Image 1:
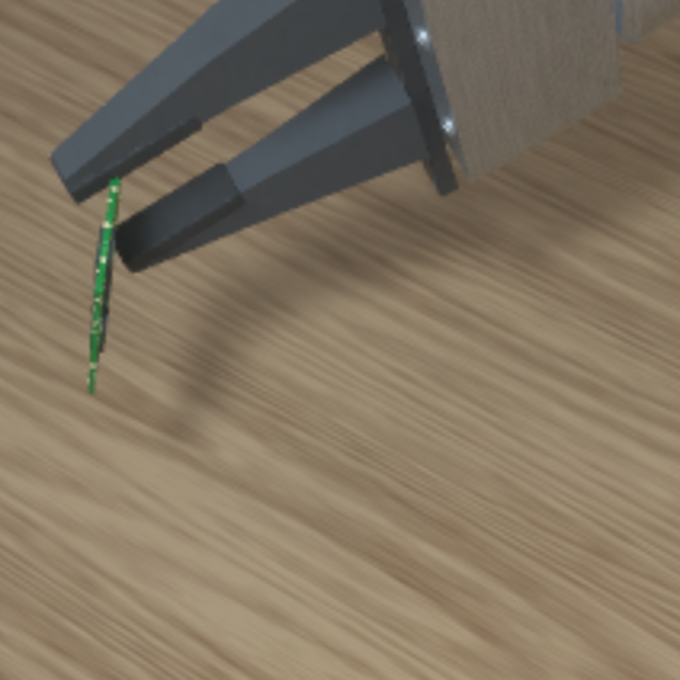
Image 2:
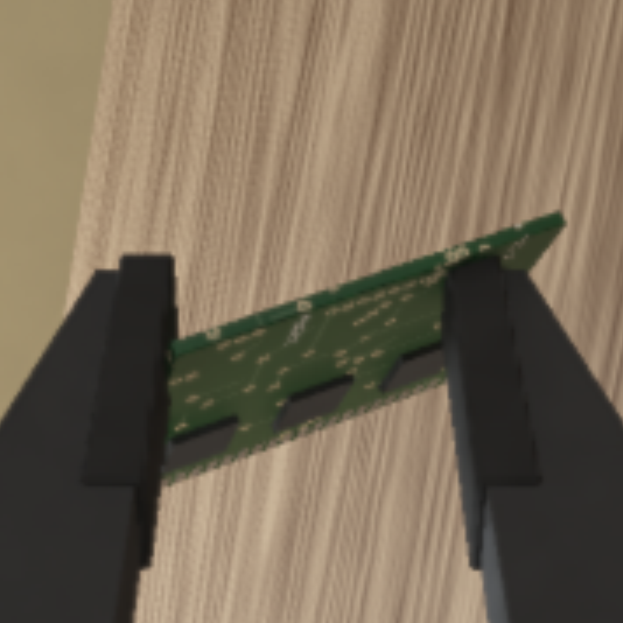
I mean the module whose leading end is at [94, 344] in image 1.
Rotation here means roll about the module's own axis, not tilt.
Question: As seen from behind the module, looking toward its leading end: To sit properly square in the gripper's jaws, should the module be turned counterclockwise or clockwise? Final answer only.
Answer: clockwise
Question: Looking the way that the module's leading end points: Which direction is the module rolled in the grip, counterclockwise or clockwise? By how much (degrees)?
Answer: counterclockwise, 24.9 degrees
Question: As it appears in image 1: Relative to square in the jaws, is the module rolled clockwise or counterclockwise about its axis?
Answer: clockwise
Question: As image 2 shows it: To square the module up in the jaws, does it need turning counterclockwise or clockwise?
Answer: clockwise
